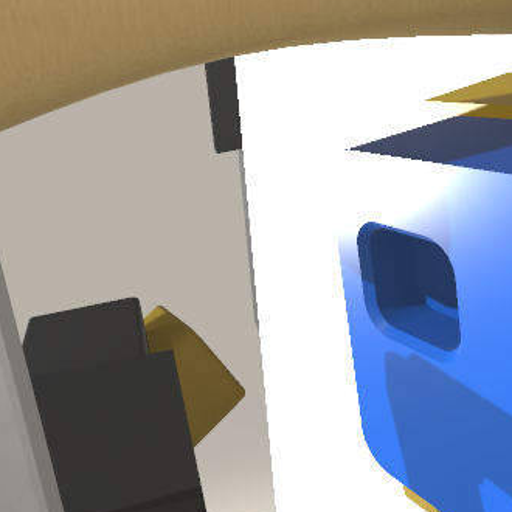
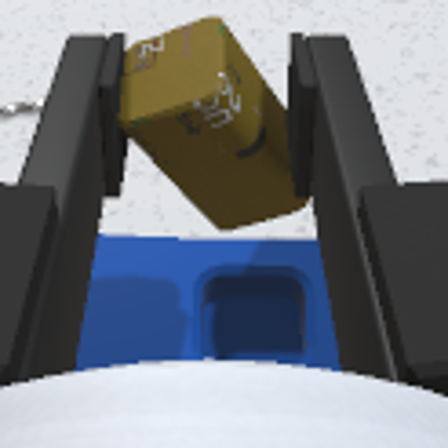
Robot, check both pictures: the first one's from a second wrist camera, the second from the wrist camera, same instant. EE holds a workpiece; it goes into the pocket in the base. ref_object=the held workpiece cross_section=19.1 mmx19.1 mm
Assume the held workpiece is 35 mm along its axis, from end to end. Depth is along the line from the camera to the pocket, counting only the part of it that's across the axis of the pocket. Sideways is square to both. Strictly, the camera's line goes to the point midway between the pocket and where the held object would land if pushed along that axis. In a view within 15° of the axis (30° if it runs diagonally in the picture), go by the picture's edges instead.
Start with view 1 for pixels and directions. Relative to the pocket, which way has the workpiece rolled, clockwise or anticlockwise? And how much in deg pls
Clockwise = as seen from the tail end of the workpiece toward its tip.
Anticlockwise, 2°
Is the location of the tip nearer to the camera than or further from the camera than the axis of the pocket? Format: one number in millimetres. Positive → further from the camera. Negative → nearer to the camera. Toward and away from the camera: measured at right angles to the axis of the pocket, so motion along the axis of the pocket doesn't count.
7.5
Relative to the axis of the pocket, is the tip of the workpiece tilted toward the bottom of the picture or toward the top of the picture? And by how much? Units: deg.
Up, 23°
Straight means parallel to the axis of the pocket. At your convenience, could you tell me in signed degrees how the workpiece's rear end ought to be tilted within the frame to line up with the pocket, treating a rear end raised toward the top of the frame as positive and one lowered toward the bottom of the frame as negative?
+23°
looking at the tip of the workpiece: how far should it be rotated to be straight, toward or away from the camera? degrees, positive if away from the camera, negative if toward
+16°
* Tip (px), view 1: (202, 346)
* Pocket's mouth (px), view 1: (405, 290)
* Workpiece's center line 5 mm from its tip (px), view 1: (183, 364)
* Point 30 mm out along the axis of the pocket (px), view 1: (282, 338)
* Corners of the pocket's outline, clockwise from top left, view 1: (360, 225), (445, 250), (456, 362), (372, 323)
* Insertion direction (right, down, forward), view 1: [0.91, -0.26, 0.31]
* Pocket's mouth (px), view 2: (253, 316)
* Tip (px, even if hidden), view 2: (261, 182)
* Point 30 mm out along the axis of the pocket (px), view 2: (260, 254)
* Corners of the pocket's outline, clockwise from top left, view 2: (202, 270), (305, 271), (308, 363), (198, 362)
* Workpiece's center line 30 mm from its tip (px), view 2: (184, 87)
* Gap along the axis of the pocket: 42.9 mm
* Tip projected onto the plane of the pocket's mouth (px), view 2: (252, 283)
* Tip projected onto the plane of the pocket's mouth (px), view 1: (376, 280)
